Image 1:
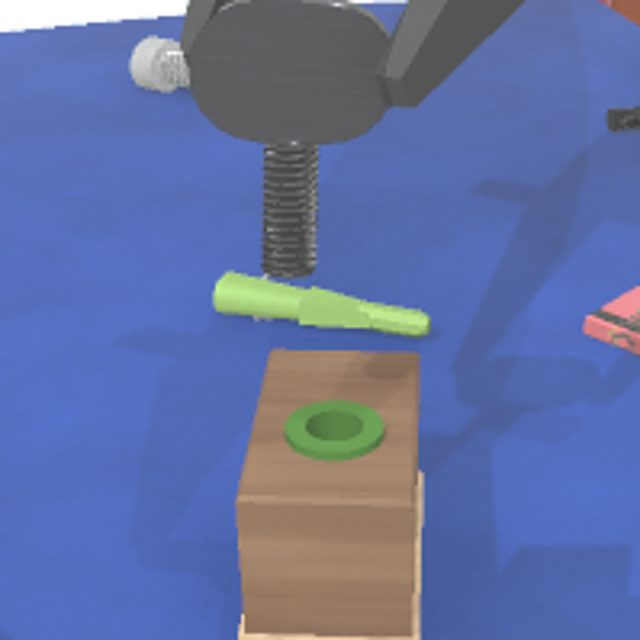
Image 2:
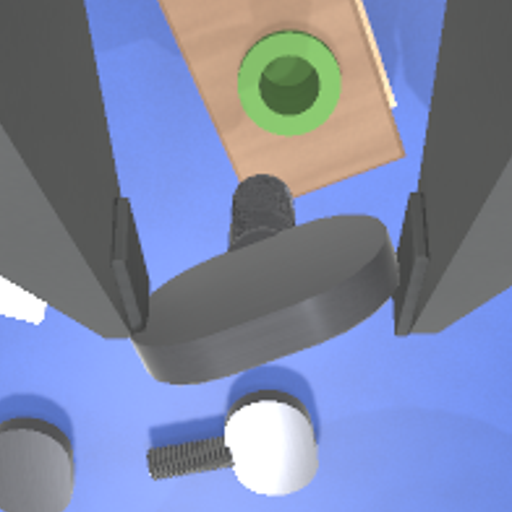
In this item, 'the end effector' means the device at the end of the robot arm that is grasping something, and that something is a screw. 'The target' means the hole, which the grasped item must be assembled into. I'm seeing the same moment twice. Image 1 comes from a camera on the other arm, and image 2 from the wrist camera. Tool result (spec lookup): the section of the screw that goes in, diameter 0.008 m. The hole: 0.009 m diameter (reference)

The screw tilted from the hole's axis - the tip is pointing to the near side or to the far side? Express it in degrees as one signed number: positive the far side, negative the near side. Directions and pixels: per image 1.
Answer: -5.1
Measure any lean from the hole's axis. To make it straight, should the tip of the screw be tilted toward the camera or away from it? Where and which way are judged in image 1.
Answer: The tip should be tilted 5.1° away from the camera.
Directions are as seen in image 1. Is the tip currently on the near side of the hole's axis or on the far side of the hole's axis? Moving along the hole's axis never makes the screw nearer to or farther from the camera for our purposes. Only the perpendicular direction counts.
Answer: near side
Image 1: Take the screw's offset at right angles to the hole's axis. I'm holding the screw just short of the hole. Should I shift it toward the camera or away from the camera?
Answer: I should shift it away from the camera.
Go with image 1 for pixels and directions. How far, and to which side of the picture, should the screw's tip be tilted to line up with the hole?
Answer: 2.3° to the right
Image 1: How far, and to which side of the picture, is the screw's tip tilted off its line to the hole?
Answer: 2.3° to the left
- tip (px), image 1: (288, 270)
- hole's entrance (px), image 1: (334, 425)
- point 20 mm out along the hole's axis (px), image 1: (332, 308)
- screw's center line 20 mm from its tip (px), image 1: (291, 132)
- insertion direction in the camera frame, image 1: [-0.02, 0.84, 0.54]
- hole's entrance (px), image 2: (289, 86)
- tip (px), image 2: (263, 202)
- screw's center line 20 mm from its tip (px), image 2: (263, 263)
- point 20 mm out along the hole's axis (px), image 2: (293, 136)
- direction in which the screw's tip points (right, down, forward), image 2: [-0.01, -0.51, 0.86]
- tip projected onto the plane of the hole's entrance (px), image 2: (262, 124)
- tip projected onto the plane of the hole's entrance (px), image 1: (294, 438)
